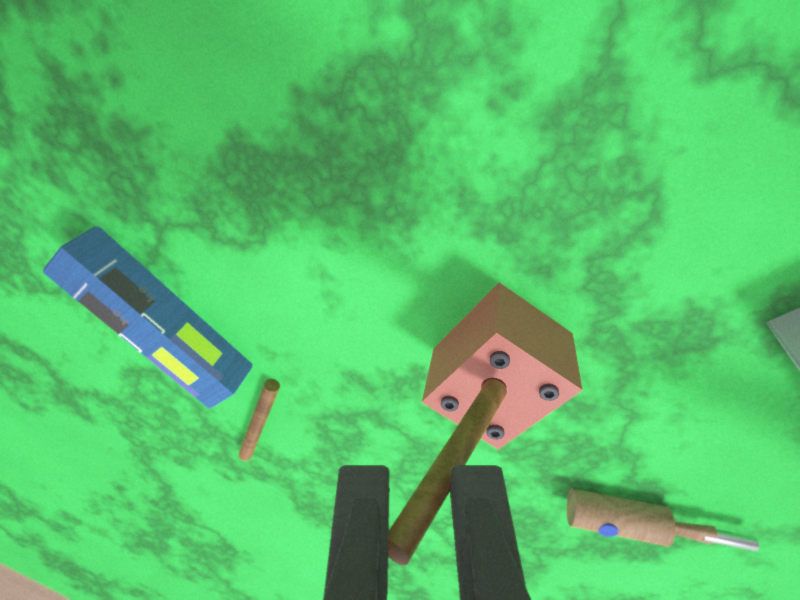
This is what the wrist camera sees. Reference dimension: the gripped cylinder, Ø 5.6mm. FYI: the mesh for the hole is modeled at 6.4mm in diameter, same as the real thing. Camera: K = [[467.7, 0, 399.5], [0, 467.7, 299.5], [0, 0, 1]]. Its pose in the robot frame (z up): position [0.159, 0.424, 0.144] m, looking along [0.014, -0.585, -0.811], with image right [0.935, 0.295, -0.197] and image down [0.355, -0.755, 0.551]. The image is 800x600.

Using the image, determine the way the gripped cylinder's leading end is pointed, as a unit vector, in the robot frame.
[0.33, 0.07, -0.94]
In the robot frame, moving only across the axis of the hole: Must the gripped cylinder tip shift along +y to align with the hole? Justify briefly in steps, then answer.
Move right ≈ -0.5 mm, along [0.93, 0.38, 0.00]
Move to the far side ≈ 3.2 mm, along [0.38, -0.93, 0.00]
y: -0.5 × 0.38 + 3.2 × -0.93 = -3.2 mm
=> No
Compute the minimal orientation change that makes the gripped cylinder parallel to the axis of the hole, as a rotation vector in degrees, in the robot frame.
[-4, 19, 0]
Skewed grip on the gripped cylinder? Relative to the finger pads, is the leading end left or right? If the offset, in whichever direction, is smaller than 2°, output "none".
Right
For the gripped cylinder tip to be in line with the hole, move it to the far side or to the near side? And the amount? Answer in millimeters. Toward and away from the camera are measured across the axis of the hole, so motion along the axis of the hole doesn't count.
Far side, 3.2 mm
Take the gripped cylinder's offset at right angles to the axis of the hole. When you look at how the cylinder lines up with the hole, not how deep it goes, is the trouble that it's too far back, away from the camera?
No
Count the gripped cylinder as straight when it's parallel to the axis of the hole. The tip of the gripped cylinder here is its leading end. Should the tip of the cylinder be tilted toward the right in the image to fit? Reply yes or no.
no
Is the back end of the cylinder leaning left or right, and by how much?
Left, 19°
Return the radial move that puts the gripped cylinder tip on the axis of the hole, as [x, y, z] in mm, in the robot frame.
[0.7, -3.1, 0.0]
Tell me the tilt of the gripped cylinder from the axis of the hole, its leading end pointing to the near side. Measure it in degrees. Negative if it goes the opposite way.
-4
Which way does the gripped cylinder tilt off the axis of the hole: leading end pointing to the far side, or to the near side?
Far side
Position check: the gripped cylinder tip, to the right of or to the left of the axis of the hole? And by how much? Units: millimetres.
Right, 0.5 mm
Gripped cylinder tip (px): (495, 388)
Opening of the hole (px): (493, 387)
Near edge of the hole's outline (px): (494, 377)
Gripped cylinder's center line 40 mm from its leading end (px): (414, 520)
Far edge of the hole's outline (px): (493, 396)
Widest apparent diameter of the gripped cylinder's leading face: 24 px
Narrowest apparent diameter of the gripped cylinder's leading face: 17 px
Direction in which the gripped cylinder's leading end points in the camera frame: [0.51, -0.45, 0.73]
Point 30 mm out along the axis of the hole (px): (488, 492)
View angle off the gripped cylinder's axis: 44°
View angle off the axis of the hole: 44°
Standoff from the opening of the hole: 3.8 mm
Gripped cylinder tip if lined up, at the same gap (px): (493, 398)
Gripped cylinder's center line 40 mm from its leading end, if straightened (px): (488, 552)
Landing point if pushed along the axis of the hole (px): (496, 378)
